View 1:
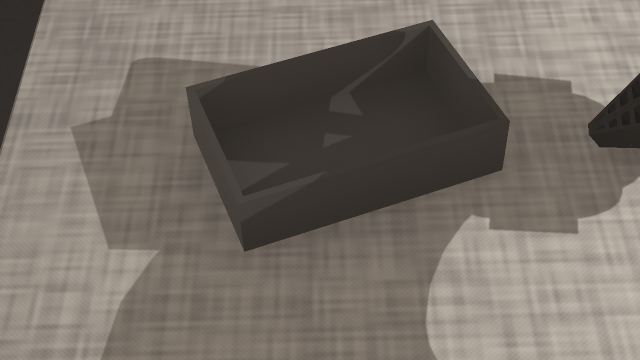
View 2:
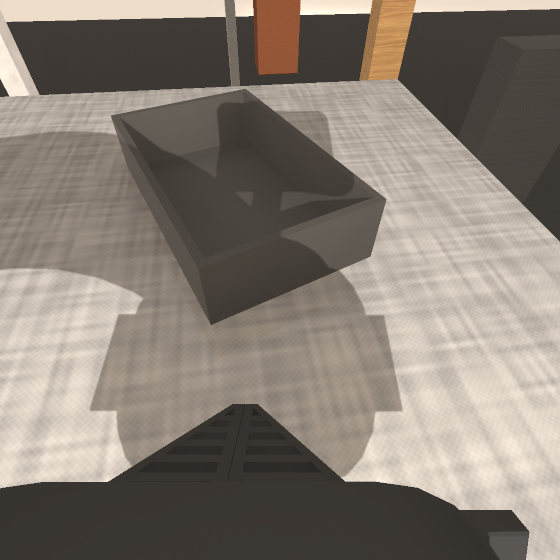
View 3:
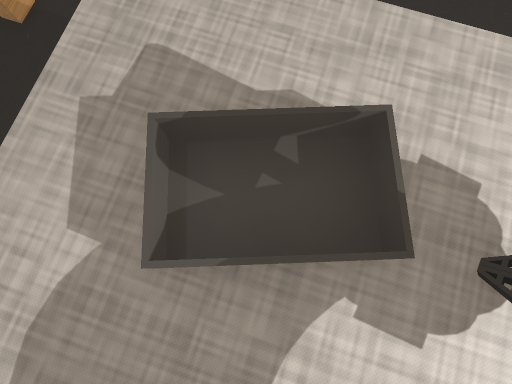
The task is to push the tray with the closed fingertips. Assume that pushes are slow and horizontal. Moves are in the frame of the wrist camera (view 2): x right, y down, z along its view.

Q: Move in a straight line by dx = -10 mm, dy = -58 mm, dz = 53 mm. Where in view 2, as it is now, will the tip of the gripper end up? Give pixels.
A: (235, 256)

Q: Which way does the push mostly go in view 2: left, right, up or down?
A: up

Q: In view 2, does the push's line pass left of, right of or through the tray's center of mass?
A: Through it

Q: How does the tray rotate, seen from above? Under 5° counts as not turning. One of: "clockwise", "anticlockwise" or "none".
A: none
